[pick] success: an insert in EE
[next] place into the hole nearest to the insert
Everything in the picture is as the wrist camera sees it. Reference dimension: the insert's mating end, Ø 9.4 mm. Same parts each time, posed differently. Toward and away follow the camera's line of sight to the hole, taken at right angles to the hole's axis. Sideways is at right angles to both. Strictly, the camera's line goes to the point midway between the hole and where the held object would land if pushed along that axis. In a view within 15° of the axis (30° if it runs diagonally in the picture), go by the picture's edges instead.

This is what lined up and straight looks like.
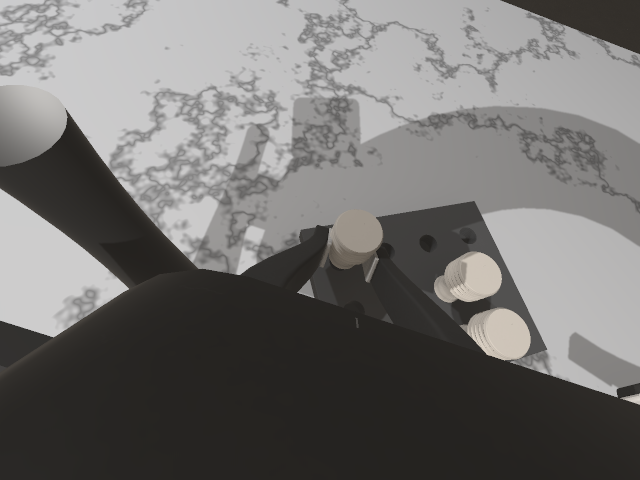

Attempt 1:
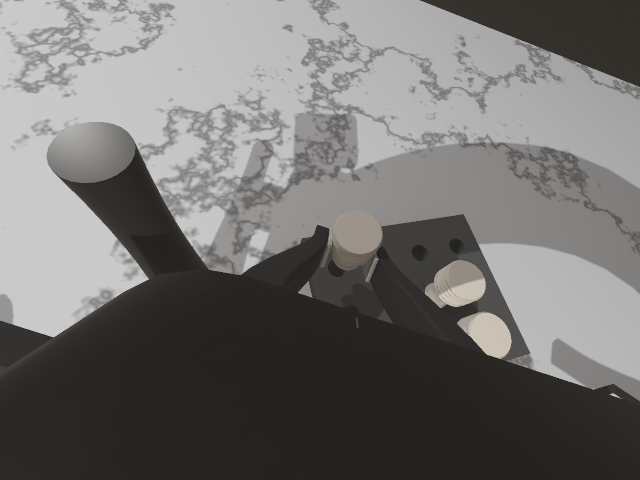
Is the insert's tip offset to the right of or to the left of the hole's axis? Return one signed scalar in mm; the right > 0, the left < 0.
0.7

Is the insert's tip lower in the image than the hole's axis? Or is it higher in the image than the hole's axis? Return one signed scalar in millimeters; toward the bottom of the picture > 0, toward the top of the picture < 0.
1.6

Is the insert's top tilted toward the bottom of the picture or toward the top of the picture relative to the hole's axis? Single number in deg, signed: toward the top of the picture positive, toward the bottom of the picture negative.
-2
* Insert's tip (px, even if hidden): [344, 261]
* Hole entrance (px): [337, 267]
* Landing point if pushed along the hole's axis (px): [338, 270]
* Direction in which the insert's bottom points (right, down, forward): [-0.08, 0.39, 0.91]

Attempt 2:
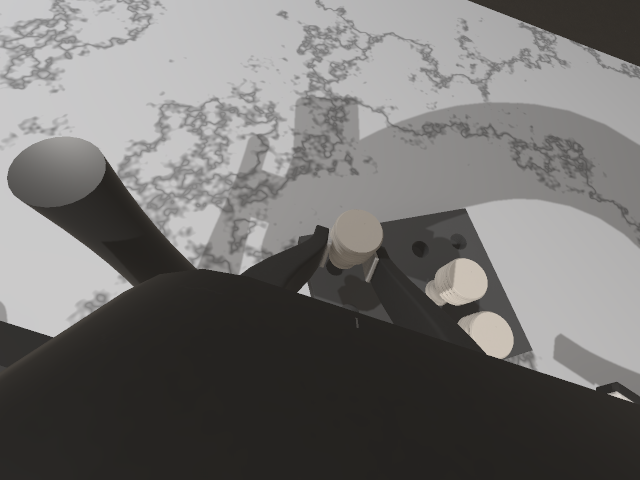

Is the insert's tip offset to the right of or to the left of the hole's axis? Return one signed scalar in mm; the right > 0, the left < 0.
-0.2

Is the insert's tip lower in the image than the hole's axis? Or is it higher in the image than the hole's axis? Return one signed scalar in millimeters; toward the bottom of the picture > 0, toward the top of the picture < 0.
0.4

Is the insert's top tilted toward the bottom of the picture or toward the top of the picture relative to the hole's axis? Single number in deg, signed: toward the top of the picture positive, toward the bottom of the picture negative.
0
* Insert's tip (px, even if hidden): [339, 260]
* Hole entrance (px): [335, 266]
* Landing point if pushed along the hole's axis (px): [335, 266]
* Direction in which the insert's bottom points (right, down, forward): [-0.16, 0.39, 0.90]

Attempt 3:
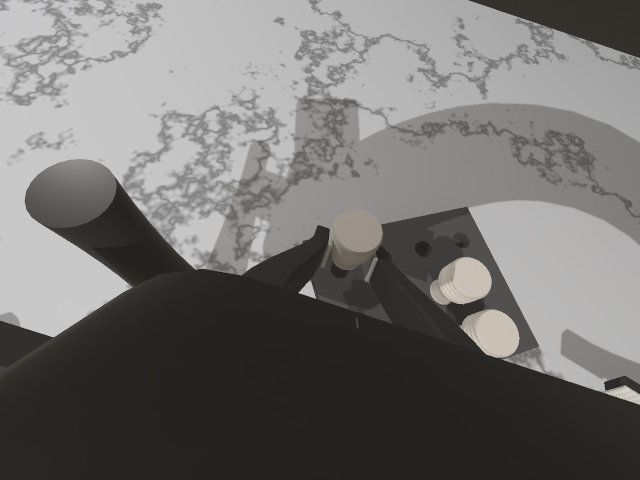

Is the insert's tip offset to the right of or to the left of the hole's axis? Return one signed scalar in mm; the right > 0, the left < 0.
-0.2

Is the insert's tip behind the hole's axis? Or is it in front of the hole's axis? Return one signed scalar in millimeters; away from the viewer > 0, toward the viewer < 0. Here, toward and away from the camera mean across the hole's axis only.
-0.5
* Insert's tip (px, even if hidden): [343, 262]
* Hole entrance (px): [340, 268]
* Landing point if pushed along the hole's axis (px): [339, 269]
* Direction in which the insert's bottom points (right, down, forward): [-0.10, 0.41, 0.91]

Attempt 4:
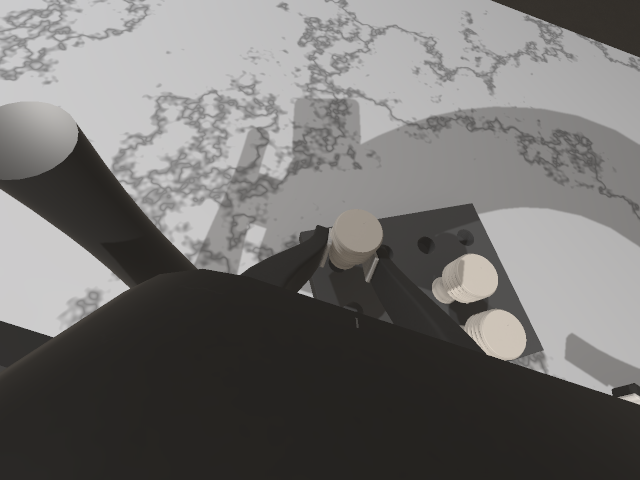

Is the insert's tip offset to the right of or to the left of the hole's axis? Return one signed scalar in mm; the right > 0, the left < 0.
0.1

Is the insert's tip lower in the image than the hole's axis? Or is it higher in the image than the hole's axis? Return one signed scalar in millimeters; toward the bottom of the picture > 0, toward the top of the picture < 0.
0.0

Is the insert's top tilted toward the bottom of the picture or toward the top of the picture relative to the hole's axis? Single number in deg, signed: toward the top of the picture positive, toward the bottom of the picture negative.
0
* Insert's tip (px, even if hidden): [339, 261]
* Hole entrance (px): [338, 262]
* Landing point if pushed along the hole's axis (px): [338, 262]
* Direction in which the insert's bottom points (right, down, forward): [-0.16, 0.40, 0.90]

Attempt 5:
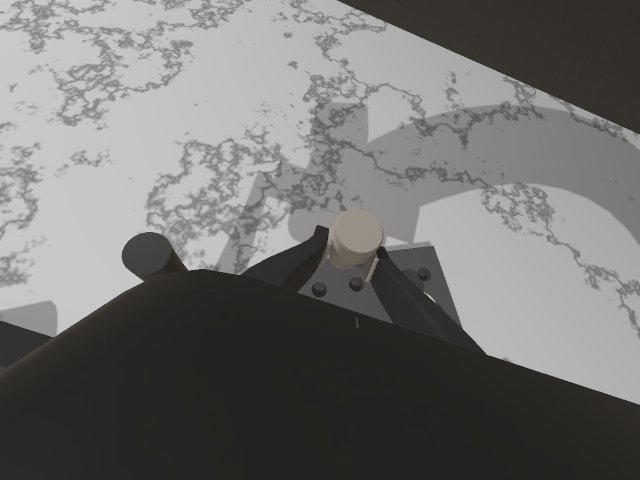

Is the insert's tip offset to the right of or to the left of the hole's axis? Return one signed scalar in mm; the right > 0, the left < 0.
1.0

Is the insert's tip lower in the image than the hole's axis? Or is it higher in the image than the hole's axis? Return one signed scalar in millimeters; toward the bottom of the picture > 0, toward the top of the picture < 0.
-1.4

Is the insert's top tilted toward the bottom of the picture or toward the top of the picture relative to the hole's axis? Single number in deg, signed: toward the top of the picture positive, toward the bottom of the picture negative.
0
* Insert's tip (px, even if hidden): [339, 260]
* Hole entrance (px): [319, 289]
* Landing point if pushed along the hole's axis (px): [320, 287]
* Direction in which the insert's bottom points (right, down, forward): [-0.16, 0.39, 0.90]

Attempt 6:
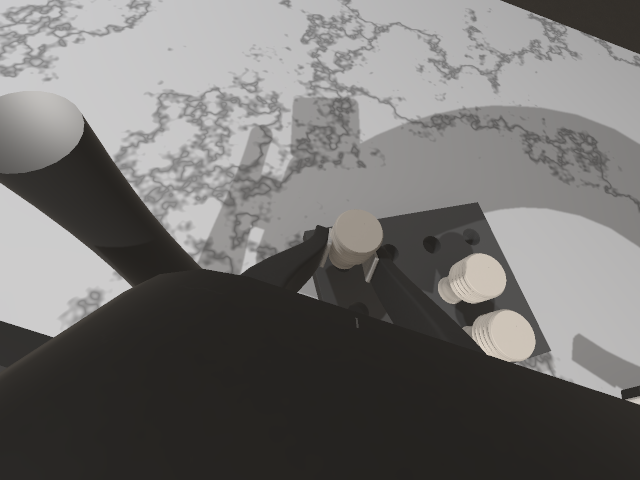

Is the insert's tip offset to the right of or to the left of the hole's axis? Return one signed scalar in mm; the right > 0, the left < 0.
-2.1

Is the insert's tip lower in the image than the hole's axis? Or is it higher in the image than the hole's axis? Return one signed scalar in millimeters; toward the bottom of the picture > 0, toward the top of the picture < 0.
-0.6

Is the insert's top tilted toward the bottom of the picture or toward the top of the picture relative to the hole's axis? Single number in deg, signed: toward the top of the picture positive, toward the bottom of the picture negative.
0
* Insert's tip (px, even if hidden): [339, 260]
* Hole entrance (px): [343, 262]
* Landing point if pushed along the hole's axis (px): [339, 260]
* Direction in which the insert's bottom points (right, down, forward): [-0.16, 0.39, 0.90]

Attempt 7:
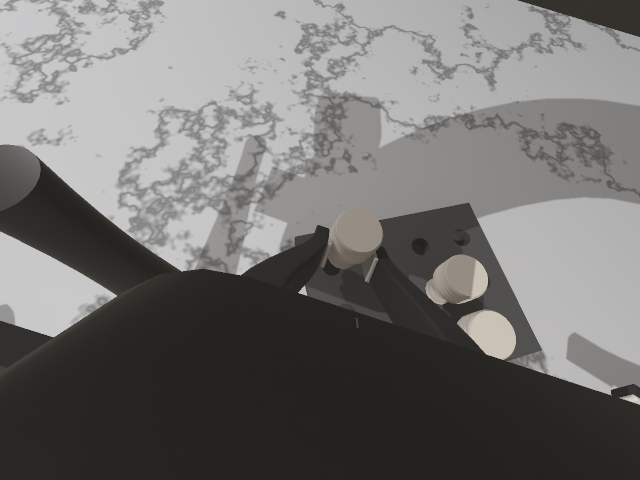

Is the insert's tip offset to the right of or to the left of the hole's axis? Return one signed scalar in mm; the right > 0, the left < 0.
1.6

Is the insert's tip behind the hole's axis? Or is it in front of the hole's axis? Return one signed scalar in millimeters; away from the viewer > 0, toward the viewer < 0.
1.2

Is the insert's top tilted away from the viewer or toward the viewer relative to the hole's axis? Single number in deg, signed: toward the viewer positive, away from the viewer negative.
-2
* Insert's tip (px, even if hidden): [337, 260]
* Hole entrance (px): [331, 265]
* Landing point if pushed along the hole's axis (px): [335, 265]
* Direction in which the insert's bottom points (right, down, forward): [-0.19, 0.39, 0.90]
